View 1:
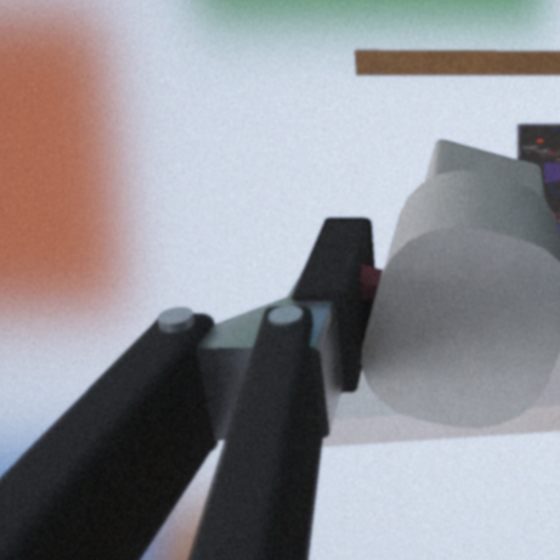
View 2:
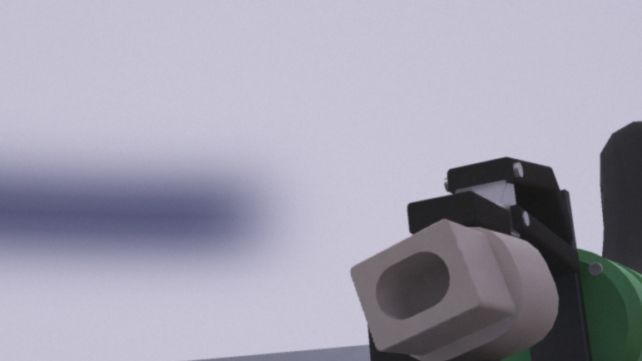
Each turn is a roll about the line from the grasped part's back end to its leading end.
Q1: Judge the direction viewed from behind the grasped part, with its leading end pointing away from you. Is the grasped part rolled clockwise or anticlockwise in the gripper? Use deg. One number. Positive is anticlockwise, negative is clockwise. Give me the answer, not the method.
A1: -16
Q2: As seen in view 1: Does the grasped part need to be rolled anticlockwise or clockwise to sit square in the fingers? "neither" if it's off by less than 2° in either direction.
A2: anticlockwise
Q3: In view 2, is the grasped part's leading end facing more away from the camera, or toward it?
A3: toward
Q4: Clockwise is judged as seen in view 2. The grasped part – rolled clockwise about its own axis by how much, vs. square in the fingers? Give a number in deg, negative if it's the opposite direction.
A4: -16
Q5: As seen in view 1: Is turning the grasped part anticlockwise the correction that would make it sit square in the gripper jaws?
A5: yes
